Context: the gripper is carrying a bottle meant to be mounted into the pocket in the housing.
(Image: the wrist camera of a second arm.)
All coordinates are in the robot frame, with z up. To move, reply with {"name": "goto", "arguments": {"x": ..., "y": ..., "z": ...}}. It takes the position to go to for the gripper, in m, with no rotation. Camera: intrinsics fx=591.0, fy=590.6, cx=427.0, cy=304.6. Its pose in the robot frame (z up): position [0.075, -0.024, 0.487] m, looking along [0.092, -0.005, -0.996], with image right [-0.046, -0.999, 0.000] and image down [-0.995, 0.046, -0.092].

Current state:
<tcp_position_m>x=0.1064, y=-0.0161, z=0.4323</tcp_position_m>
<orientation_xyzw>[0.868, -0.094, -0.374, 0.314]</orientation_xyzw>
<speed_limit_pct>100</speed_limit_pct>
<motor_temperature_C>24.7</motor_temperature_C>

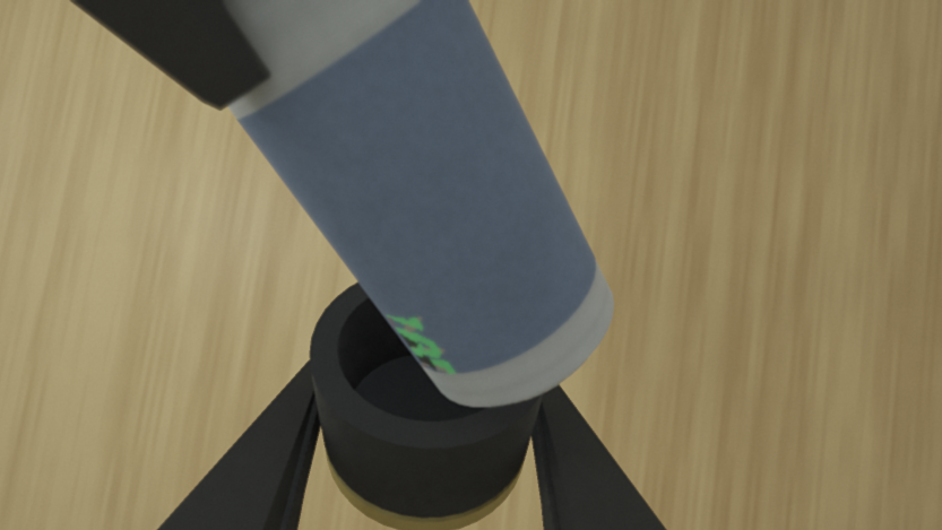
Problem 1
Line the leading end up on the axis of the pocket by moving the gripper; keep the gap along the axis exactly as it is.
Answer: {"name": "goto", "arguments": {"x": 0.1108, "y": -0.0043, "z": 0.4295}}
